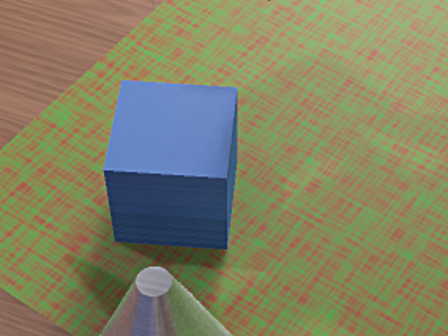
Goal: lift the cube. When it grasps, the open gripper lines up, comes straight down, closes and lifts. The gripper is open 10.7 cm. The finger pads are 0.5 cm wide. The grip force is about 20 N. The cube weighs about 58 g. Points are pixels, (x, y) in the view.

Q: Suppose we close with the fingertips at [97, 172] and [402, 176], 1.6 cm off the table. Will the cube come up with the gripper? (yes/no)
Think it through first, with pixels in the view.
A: Way in: clear.
The fingers overlap it by 2.5 cm from their tips.
Width at the pads: 3.9 cm
Once gripped, the pads press on it head-on.
Weight: about 58 g
Center of mass: [175, 165], 0.0 cm horizontally from the middle of where it's gripped
The pads can hold that.
Answer: yes
